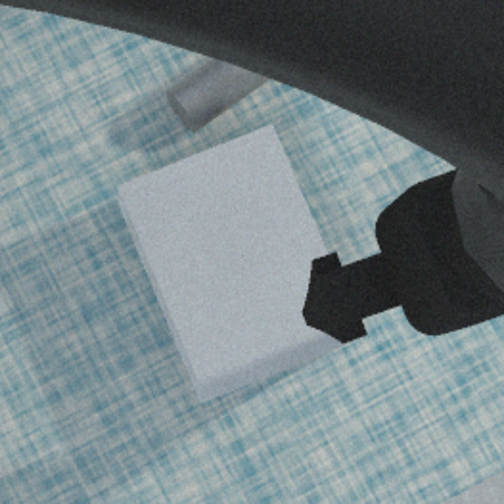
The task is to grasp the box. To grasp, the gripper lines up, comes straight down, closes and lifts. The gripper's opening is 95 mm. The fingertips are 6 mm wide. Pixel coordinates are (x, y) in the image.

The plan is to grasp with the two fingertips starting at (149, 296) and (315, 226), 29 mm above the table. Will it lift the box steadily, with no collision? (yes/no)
yes
